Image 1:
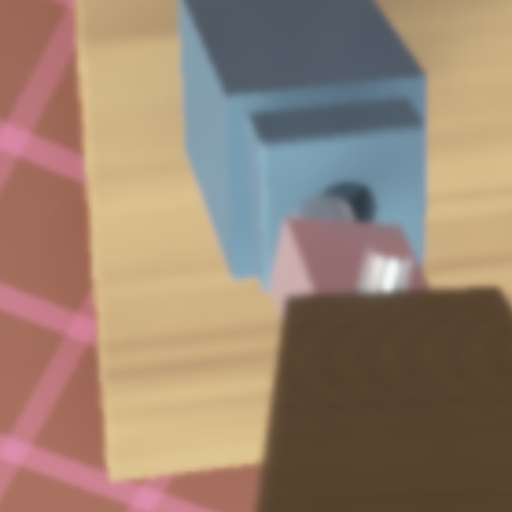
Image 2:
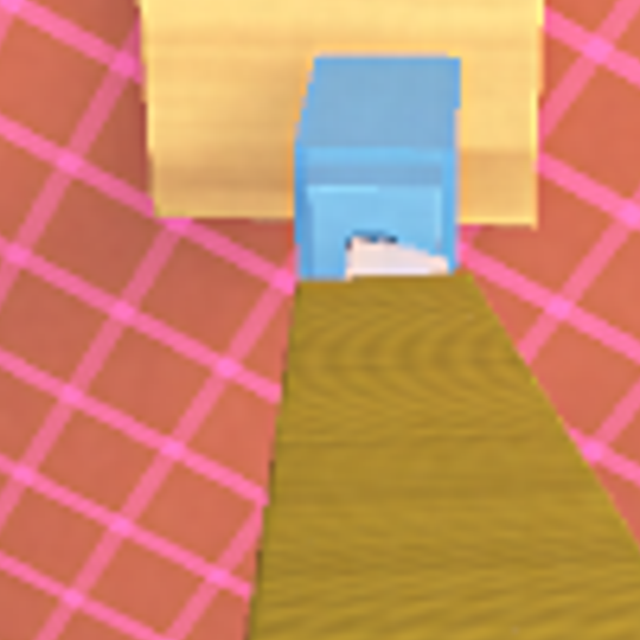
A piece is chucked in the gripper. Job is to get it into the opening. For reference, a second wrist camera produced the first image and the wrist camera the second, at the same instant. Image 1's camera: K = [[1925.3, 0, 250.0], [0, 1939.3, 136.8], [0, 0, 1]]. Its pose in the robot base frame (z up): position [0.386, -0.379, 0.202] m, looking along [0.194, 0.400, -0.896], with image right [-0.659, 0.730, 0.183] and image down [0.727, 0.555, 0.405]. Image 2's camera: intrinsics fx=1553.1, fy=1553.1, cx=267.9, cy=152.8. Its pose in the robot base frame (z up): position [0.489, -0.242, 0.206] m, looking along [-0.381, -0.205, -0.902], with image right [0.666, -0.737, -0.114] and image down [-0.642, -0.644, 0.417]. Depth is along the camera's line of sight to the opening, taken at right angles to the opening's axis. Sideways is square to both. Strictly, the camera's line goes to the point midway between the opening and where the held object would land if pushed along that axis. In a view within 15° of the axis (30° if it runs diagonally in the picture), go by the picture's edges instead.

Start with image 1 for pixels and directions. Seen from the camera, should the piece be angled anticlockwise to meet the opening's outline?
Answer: Yes
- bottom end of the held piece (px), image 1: (320, 221)
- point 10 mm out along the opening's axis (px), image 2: (368, 290)
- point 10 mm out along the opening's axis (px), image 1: (370, 260)
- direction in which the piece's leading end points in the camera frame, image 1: [-0.19, -0.48, 0.85]
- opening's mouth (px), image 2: (372, 248)
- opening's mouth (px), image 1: (344, 211)
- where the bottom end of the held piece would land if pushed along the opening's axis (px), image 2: (395, 249)
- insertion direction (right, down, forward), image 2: [0.11, -0.42, 0.90]
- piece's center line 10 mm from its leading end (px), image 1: (345, 280)
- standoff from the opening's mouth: 1.6 mm
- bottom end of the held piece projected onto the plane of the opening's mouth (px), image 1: (316, 213)

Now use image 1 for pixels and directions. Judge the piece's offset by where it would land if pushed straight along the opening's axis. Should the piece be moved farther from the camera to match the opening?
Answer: Yes

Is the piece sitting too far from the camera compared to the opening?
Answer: No

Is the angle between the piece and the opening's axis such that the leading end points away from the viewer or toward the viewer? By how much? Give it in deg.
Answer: toward, 4.8°

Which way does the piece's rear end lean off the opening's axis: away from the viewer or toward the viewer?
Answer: away

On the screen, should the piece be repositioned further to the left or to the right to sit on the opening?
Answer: It should be repositioned further to the right.

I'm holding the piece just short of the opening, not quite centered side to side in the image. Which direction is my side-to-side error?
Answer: Leftward.
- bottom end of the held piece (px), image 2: (395, 256)
